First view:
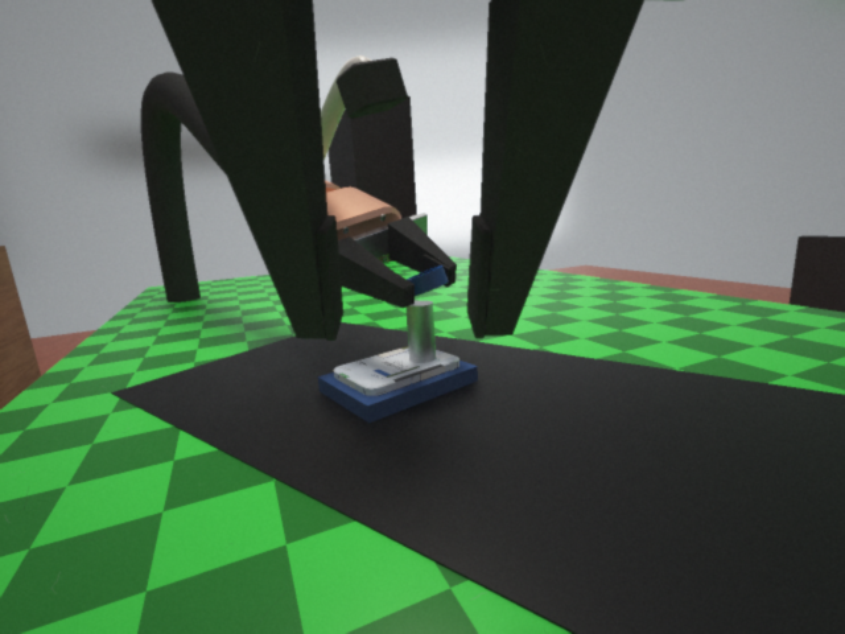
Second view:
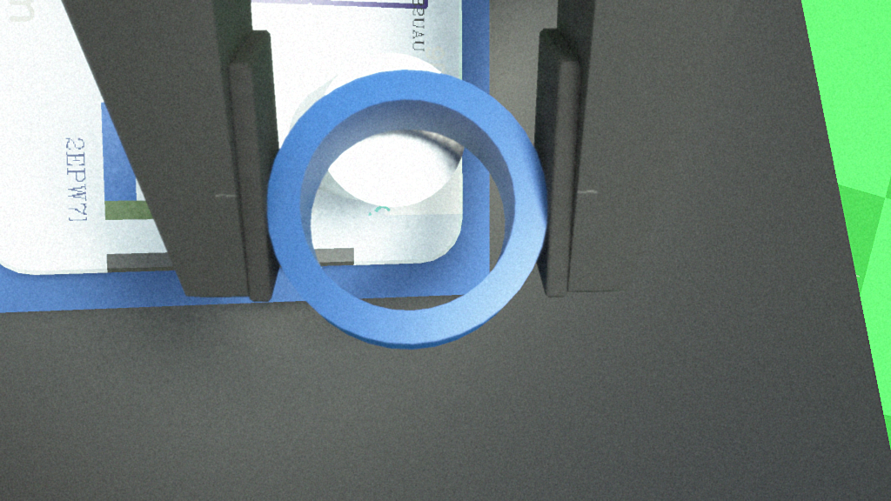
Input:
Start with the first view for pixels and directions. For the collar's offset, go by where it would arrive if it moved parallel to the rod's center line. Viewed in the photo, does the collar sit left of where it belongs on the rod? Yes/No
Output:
No

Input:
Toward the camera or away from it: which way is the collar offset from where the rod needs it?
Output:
Toward

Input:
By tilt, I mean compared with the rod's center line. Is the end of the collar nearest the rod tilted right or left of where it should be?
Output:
right

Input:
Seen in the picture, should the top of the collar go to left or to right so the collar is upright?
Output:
right

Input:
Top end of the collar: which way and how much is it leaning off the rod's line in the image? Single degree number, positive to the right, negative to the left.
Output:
-18°

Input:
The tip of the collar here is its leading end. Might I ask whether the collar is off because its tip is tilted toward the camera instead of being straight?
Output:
Yes
